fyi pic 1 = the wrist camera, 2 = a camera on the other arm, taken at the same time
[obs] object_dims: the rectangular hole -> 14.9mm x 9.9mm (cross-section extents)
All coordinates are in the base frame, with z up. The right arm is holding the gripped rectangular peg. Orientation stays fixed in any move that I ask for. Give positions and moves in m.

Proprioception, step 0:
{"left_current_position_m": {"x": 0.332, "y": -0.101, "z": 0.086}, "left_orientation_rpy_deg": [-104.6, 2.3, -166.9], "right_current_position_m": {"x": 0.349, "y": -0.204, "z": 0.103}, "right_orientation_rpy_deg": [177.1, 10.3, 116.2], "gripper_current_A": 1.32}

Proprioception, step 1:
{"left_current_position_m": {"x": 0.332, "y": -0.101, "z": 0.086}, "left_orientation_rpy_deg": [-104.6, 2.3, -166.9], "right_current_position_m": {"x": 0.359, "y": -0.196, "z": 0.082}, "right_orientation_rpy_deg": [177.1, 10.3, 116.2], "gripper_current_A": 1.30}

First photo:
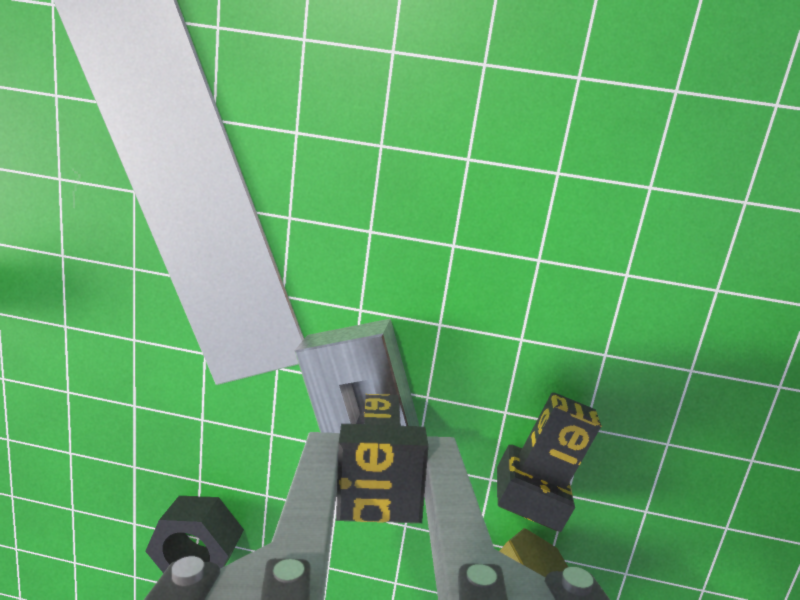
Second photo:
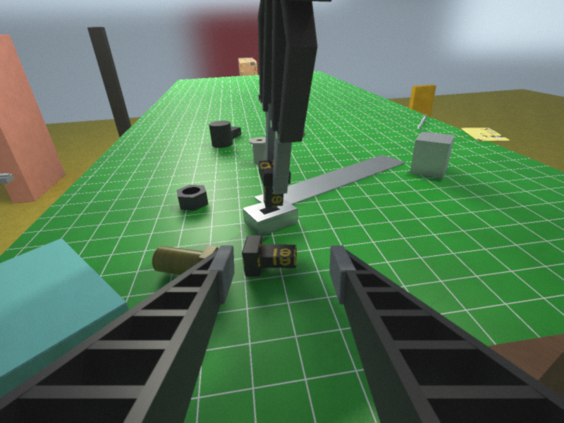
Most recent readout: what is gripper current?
1.30 A
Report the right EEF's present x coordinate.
0.359 m
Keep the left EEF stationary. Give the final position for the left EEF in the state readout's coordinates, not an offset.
{"x": 0.332, "y": -0.101, "z": 0.086}
